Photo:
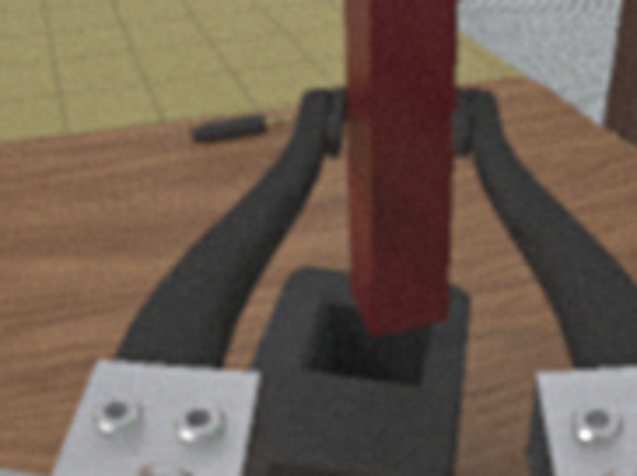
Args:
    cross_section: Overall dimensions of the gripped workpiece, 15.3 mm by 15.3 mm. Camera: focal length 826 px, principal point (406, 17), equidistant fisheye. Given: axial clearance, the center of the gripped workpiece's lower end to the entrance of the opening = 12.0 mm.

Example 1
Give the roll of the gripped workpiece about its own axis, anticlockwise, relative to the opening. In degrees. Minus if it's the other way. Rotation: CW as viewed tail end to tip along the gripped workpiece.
26.5
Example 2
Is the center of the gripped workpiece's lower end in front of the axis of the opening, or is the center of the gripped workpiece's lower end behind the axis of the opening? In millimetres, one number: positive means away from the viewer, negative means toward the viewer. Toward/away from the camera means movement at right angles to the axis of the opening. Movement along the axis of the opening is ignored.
-4.6
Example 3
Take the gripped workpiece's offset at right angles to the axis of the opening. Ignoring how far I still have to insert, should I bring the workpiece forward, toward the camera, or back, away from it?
I should bring it back.
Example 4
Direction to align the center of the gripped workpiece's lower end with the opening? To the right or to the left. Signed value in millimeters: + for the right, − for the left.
-4.8
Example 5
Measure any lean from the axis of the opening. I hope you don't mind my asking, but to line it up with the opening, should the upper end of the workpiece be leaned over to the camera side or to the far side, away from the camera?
Camera side
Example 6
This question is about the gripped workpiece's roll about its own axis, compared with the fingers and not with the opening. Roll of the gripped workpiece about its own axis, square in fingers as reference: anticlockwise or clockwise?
anticlockwise
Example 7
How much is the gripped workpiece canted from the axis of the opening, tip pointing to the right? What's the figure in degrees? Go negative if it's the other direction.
2.6
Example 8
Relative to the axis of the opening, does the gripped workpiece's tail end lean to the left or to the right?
left
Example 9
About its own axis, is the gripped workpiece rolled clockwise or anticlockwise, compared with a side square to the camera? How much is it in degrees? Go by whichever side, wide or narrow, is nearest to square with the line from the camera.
anticlockwise, 19.3°
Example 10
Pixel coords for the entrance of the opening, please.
(373, 336)
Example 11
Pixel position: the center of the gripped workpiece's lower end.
(398, 308)
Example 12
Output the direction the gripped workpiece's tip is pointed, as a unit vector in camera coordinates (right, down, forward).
[-0.01, 0.96, 0.30]
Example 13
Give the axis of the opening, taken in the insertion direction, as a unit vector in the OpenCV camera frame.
[-0.05, 0.94, 0.34]
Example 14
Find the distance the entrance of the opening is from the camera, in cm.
17.9 cm
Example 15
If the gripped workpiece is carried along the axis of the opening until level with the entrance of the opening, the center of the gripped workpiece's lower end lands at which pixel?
(395, 352)
